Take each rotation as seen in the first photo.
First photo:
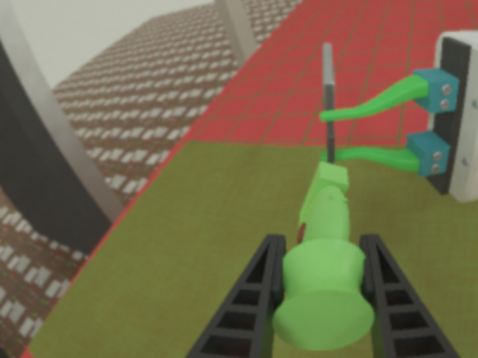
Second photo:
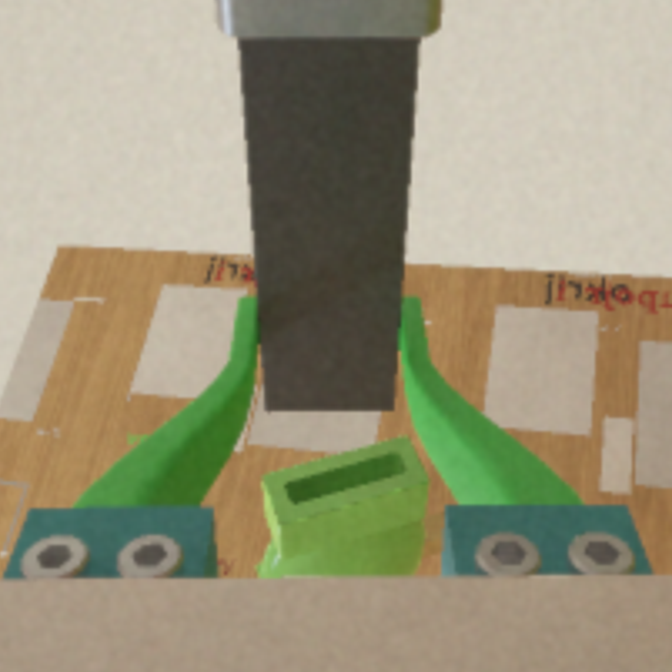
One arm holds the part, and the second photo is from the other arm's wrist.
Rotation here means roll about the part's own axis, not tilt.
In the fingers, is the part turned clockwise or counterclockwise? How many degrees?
clockwise, 18°
